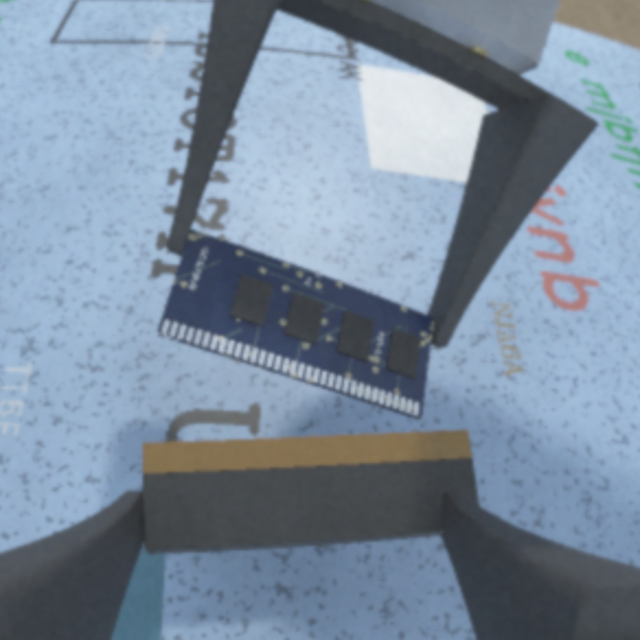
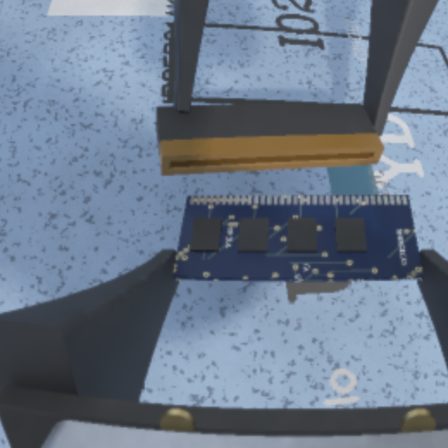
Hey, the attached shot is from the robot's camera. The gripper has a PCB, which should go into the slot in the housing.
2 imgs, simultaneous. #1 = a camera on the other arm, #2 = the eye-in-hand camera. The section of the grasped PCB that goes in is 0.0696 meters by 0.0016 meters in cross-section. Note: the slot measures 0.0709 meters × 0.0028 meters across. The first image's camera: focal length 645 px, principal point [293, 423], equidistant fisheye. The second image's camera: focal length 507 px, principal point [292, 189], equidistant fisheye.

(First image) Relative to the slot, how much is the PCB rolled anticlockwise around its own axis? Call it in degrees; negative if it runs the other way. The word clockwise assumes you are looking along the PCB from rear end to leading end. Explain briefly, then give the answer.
Across its leading end, its midline runs from [161, 336] to [415, 418]
Matched to the slot, that would run from [160, 348] to [427, 409]
So it's rolled about 12° anticlockwise
Final answer: 12
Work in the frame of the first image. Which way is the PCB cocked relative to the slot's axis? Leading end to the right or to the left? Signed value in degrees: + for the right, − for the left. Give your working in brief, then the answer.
Leading end at [295, 378]
30 mm back along its center line: [317, 275]
If it were straight, that would be at [285, 272]
The difference has a component of 31.0 px to the right
At about 3.85 px/mm, that's 31.0 / 3.85 = 8.1 mm
Its rear end leans asin(8.1 / 30) = 16° that way, so its leading end points to the left
Final answer: -16
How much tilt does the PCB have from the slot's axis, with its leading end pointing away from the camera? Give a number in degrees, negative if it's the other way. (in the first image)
-3
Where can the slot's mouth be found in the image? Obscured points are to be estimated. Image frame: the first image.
[309, 441]
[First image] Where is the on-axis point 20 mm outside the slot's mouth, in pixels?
[302, 363]
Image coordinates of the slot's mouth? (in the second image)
[278, 160]
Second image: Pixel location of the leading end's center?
[298, 196]
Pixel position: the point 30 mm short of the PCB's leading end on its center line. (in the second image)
[298, 278]
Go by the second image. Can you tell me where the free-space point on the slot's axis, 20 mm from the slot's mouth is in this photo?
[294, 207]
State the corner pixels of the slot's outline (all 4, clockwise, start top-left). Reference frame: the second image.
[171, 162], [374, 153], [372, 159], [171, 168]
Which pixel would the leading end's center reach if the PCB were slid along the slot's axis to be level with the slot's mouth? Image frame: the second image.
[285, 159]
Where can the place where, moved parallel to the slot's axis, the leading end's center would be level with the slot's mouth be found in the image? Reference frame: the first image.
[300, 441]
